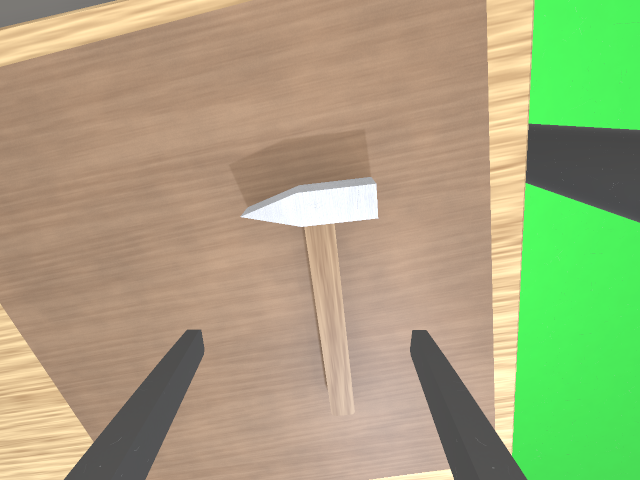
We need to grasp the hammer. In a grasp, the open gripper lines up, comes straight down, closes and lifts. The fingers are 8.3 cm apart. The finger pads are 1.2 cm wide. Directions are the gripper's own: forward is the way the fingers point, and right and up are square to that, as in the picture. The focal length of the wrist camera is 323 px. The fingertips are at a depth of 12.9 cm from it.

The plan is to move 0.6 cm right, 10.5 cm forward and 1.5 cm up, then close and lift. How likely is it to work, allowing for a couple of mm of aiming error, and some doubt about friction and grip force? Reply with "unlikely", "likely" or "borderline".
borderline

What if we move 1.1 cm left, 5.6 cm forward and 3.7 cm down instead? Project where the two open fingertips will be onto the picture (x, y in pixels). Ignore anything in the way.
(225, 328) and (363, 328)

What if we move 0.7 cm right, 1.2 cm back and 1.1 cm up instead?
(205, 336) and (442, 336)
